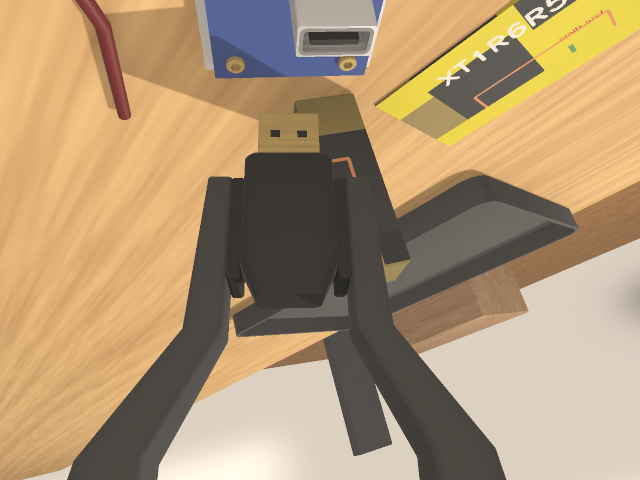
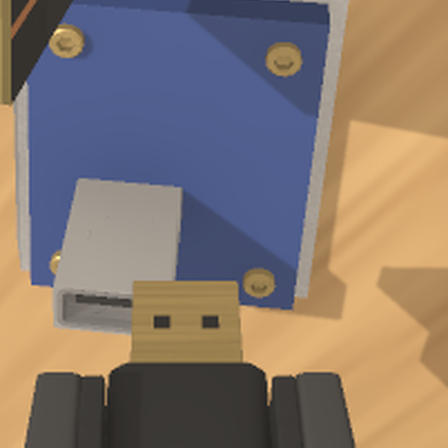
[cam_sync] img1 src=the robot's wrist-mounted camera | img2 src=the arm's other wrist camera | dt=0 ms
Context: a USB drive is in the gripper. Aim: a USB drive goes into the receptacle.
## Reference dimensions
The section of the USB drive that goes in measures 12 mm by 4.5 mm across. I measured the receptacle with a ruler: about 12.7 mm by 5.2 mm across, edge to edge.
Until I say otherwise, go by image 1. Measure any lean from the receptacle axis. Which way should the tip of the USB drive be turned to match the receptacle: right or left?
Left
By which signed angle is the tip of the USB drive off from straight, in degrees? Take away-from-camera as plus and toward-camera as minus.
+7°
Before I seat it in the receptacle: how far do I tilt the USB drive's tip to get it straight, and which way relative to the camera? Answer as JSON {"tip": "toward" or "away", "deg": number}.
{"tip": "toward", "deg": 7}
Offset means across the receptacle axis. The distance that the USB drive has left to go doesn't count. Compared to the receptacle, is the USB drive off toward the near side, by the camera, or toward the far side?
Toward the far side, 11.3 mm.
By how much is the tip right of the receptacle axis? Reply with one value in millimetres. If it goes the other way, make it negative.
-11.4
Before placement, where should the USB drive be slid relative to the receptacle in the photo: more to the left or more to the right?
It should be slid more to the right.
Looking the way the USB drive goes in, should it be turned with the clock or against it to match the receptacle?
With it
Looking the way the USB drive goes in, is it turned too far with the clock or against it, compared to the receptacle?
Against it
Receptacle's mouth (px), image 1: (335, 41)
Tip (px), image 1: (288, 119)
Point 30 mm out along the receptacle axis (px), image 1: (358, 178)
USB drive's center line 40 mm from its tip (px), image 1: (289, 299)
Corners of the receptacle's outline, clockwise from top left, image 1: (303, 31), (370, 31), (365, 51), (302, 52)
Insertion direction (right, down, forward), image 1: [-0.11, -0.92, 0.38]
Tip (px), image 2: (185, 291)
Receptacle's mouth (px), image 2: (111, 312)
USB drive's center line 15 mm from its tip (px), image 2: (187, 412)
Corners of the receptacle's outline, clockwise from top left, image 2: (62, 292), (162, 302), (160, 331), (62, 321)
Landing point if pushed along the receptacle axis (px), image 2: (189, 241)
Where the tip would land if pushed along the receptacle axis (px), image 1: (285, 88)
